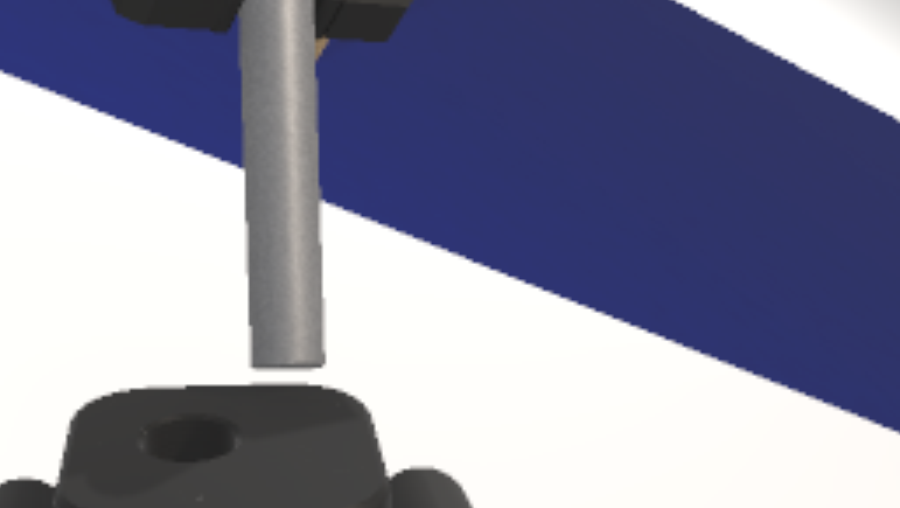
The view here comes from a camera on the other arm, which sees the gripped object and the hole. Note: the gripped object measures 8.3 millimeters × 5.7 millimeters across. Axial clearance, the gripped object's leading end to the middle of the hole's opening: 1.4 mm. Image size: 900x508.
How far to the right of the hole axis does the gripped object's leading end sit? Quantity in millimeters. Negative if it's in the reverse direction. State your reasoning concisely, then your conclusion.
Tip at (288, 368), hole at (189, 436)
Gap along the axis ≈ 1.4 mm
Pushed straight in, it lands at (288, 386)
Its miss has a component of 99.9 px to the right
Scale that way ≈ 13.36 px/mm
Offset = 99.9 / 13.36 = 7.5 mm
So: 7.5

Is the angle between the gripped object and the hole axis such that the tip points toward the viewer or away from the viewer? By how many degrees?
toward, 20 deg

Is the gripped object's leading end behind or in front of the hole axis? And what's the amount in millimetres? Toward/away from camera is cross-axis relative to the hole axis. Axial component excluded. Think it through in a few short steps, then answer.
Tip at (288, 368), hole at (189, 436)
Gap along the axis ≈ 1.4 mm
Pushed straight in, it lands at (288, 386)
Its miss has a component of 48.5 px away from the viewer
Scale that way ≈ 4.43 px/mm
Offset = 48.5 / 4.43 = 10.9 mm
So: behind, 10.9 mm

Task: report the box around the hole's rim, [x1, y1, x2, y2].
[141, 415, 237, 460]

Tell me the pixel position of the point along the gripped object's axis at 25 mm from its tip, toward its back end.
(277, 42)

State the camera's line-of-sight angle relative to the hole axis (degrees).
70 deg

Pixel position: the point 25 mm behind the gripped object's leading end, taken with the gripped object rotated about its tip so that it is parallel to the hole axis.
(284, 36)

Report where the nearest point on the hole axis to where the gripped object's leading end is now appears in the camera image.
(188, 418)

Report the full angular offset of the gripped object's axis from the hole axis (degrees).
20 deg
